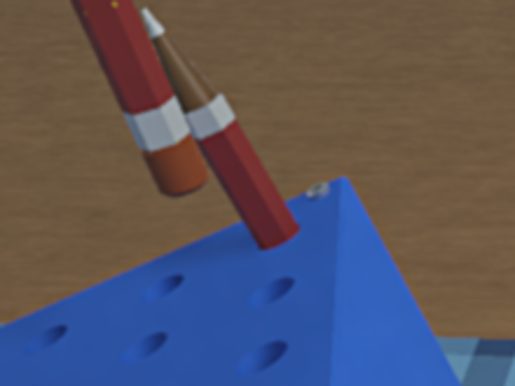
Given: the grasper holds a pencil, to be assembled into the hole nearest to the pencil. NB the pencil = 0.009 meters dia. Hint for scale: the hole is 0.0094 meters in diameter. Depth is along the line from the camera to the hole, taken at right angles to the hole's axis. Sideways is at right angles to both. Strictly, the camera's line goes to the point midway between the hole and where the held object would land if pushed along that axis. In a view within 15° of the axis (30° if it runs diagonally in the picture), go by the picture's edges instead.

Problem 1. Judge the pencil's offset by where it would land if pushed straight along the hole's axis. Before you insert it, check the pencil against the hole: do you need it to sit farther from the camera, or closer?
Closer
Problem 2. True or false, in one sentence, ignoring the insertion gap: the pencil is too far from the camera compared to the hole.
True, it is too far from the camera.
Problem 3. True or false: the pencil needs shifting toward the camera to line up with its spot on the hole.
True
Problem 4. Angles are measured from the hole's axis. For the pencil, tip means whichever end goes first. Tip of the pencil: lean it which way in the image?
Right
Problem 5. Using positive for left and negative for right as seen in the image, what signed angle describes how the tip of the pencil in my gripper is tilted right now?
7°
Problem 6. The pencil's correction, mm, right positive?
3 mm
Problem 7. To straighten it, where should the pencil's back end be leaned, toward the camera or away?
It should be leaned away from the camera.
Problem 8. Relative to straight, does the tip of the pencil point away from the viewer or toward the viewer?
away
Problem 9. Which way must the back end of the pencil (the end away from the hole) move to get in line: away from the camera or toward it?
Away from the camera
